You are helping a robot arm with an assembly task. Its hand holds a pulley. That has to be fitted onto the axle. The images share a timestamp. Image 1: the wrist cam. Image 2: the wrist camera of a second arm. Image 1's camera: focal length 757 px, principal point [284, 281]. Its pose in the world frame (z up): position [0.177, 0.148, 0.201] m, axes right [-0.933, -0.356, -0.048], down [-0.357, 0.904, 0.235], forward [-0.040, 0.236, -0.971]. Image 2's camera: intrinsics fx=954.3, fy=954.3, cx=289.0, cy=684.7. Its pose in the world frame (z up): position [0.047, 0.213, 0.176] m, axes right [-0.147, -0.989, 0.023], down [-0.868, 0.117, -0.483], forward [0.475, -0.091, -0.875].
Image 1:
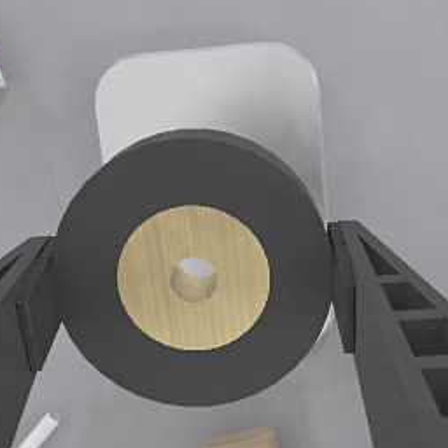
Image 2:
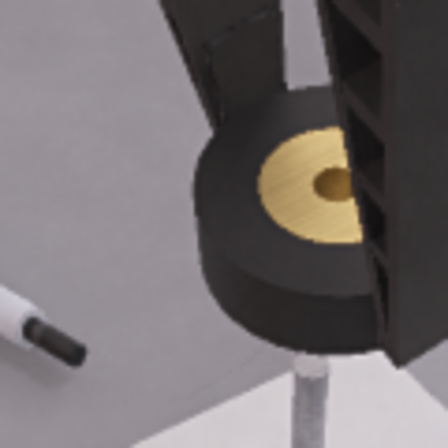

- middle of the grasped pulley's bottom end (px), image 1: [199, 256]
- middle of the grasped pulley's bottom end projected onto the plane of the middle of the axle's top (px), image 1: [219, 229]
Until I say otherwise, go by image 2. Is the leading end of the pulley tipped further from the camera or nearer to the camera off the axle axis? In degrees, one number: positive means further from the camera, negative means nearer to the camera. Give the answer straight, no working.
7.0
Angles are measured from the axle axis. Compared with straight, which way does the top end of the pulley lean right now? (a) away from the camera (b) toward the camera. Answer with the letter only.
b
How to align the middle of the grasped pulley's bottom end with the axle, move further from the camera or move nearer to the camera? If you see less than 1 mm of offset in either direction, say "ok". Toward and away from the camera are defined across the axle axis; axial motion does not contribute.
further
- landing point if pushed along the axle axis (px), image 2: [323, 379]
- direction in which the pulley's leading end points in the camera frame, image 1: [-0.05, -0.31, 0.95]
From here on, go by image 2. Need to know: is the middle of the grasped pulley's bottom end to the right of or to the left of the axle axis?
right
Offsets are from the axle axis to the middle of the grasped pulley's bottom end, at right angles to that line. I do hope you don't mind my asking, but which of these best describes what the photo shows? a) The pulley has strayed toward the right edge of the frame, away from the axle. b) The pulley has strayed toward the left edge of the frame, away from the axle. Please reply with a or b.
a
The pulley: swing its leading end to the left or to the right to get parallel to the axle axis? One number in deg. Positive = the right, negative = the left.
-0.7
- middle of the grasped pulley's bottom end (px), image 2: [332, 253]
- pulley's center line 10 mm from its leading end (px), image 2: [335, 204]
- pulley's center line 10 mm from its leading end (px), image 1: [195, 273]
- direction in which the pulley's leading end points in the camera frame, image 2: [0.00, 0.37, 0.93]
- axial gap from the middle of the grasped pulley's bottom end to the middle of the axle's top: 28.2 mm
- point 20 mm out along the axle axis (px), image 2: [316, 278]
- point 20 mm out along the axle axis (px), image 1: [181, 248]
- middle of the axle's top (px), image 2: [311, 364]
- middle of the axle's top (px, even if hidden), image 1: [198, 230]
